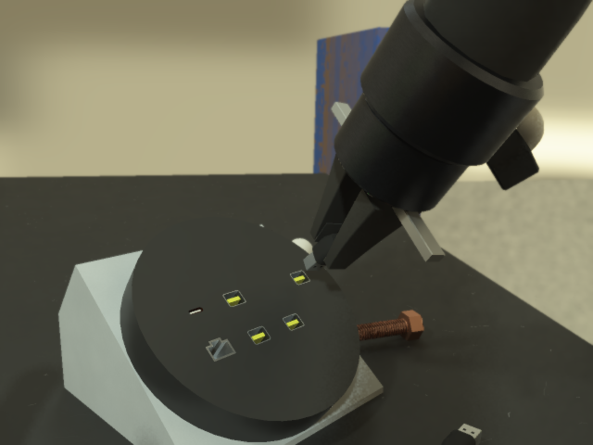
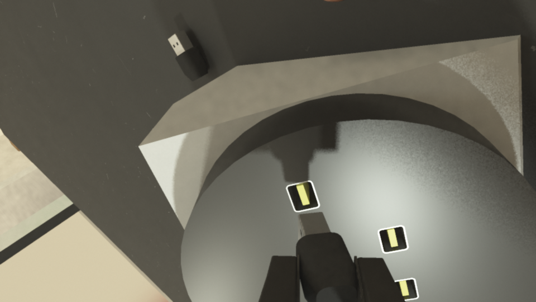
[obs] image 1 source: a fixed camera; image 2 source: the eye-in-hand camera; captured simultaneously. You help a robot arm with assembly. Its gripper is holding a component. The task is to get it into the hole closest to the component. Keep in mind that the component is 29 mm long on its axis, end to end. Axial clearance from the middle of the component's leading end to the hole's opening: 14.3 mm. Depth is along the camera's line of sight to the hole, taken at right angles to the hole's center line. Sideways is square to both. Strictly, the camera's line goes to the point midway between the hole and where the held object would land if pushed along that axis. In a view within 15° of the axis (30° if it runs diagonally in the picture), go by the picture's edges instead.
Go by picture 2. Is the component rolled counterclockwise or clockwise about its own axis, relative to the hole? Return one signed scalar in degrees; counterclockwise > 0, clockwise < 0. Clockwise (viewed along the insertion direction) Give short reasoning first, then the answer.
Across its tip, its midline runs from (297, 227) to (322, 225)
Matched to the hole, that would run from (298, 230) to (322, 222)
So it's rolled about 16° clockwise
=> -16
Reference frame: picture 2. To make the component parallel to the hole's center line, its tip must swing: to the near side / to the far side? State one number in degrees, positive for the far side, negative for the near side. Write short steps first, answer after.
Tip at (310, 226)
20 mm back along its center line: (326, 274)
If it were straight, that would be at (311, 278)
The difference has a component of 2.9 px to the near side
At about 2.84 px/mm, that's 2.9 / 2.84 = 1.0 mm
Its back end leans asin(1.0 / 20) = 3° that way, so its tip points to the far side
=> -3
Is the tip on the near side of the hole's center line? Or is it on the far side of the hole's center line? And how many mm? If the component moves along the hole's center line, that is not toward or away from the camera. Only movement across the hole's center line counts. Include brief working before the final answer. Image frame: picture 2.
Picture 2: tip at (310, 226), hole at (303, 196)
Picture 1: tip at (311, 265), hole at (300, 277)
Let g be the gap along the axis, d the offset away from picture 2's camera, and s the offset to the right in picture 2
s ≈ 2.1 mm
In picture 2 it looks 8.8 mm out along the axis: 0.58 g + 0.81 d - 0.01 s = 8.8
In picture 1 it looks 9.7 mm out along the axis: 0.76 g - 0.49 d - 0.42 s = 9.7
Solving: g = 14.3 mm, d = 0.6 mm
=> 0.6 mm to the far side
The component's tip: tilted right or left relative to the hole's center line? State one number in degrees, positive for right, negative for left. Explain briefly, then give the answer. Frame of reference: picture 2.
Tip at (310, 226)
20 mm back along its center line: (326, 274)
If it were straight, that would be at (311, 278)
The difference has a component of 15.1 px right
At about 3.99 px/mm, that's 15.1 / 3.99 = 3.8 mm
Its back end leans asin(3.8 / 20) = 11° that way, so its tip points left
=> -11
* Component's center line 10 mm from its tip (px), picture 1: (320, 257)
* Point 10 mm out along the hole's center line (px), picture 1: (307, 267)
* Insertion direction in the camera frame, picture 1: [-0.44, 0.67, 0.59]
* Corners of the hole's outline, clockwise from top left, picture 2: (286, 186), (310, 180), (319, 206), (295, 211)
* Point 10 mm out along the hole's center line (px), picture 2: (303, 215)
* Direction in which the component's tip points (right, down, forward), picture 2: [-0.11, -0.42, 0.90]
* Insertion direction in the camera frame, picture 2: [0.08, -0.48, 0.87]
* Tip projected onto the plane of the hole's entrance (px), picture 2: (309, 198)
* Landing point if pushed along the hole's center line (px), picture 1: (300, 280)
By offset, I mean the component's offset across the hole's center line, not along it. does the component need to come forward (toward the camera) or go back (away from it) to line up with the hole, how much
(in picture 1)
back, 1.8 mm
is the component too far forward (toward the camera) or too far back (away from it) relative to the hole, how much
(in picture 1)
too far forward, 1.8 mm
